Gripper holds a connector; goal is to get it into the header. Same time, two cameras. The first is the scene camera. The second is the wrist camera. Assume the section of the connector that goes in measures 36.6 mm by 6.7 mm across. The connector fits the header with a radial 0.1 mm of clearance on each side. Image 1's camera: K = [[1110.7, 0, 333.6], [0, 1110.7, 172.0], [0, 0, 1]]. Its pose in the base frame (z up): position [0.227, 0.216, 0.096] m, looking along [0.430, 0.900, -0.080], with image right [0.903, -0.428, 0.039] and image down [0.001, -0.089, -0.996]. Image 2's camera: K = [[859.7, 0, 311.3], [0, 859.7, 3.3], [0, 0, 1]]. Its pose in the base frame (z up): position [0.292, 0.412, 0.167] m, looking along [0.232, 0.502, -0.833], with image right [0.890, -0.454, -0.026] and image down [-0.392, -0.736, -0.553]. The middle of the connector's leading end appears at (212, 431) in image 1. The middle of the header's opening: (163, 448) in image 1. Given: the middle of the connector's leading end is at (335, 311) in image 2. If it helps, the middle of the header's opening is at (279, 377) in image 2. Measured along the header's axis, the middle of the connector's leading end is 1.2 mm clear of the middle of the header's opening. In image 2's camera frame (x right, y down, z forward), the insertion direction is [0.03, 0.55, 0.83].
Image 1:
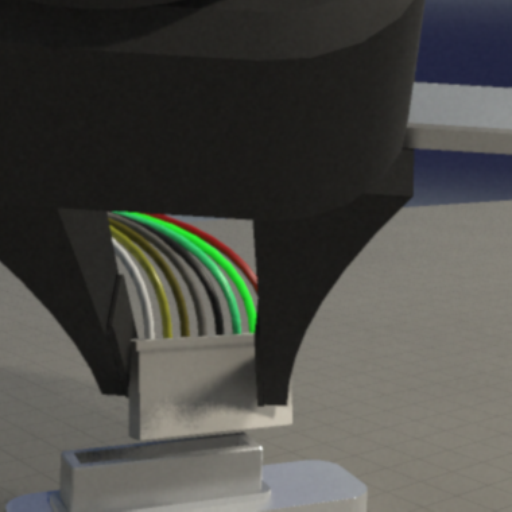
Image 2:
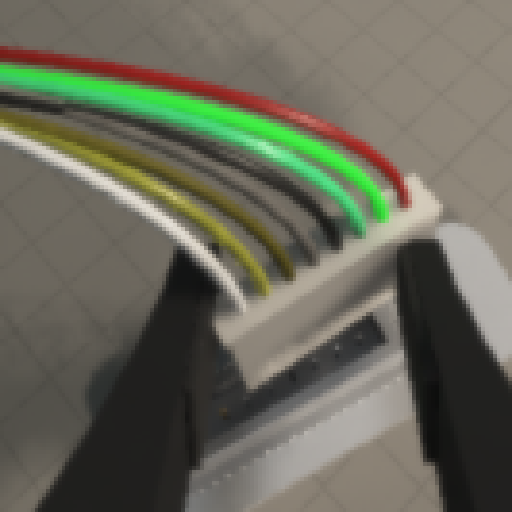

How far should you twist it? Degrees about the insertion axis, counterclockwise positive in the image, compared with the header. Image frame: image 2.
-5
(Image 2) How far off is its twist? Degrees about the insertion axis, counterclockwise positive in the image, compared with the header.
+5
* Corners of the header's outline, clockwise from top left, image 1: (73, 453), (238, 435), (250, 444), (80, 463)
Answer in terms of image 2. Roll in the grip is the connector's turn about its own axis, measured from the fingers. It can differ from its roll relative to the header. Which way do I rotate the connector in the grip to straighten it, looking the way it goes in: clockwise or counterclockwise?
clockwise
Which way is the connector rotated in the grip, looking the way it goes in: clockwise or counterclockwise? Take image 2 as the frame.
counterclockwise
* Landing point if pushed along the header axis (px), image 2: (335, 313)
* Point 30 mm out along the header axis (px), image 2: (266, 334)
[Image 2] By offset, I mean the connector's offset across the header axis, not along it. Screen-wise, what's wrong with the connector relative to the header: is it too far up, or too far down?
It's too far up on the screen.
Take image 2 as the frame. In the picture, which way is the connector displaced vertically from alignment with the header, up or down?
Up
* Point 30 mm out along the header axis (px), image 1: (167, 310)
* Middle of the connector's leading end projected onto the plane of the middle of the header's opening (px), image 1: (212, 436)
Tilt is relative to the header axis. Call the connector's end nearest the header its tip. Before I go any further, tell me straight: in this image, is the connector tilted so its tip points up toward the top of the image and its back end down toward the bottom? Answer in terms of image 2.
No
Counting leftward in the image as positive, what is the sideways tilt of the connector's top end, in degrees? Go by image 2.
4°
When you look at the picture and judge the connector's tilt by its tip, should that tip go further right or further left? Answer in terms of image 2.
The tip should go further left.
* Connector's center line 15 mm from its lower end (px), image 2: (328, 272)
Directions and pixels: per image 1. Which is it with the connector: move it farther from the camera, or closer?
Move it closer to the camera, 8 mm.
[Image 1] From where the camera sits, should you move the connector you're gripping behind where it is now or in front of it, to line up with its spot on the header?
In front
